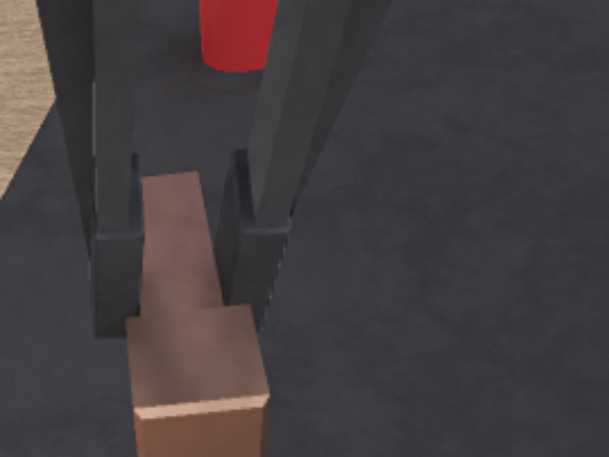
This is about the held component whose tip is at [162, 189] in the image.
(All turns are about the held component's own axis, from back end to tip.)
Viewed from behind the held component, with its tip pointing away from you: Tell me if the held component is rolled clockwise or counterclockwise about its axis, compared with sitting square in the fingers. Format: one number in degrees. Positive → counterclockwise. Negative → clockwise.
5

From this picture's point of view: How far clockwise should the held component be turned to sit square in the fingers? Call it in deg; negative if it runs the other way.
5

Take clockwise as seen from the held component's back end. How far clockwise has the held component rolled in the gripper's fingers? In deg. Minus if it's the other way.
-5

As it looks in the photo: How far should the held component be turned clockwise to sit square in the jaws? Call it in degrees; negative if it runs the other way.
5
